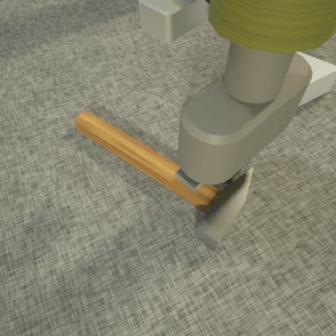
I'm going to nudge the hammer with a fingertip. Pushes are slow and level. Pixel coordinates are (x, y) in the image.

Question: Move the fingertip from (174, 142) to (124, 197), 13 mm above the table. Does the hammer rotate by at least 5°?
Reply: Yes
